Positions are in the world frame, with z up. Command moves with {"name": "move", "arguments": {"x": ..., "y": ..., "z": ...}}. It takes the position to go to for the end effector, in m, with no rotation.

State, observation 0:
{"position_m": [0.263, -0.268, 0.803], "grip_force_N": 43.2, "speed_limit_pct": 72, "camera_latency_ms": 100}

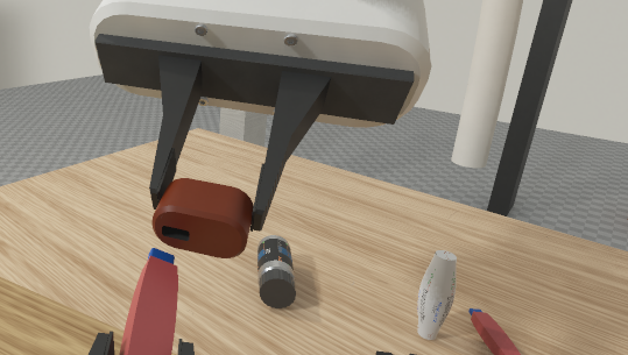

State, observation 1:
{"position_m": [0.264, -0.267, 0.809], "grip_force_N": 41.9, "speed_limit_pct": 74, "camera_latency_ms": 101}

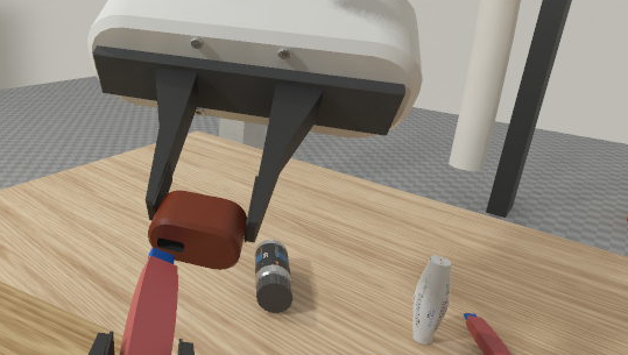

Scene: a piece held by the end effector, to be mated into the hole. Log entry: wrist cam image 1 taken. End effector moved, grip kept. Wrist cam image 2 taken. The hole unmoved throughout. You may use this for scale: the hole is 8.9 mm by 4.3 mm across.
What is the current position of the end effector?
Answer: [0.264, -0.267, 0.809]
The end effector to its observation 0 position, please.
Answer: {"name": "move", "arguments": {"x": 0.263, "y": -0.268, "z": 0.803}}
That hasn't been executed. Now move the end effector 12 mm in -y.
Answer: {"name": "move", "arguments": {"x": 0.264, "y": -0.279, "z": 0.809}}
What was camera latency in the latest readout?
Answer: 101 ms
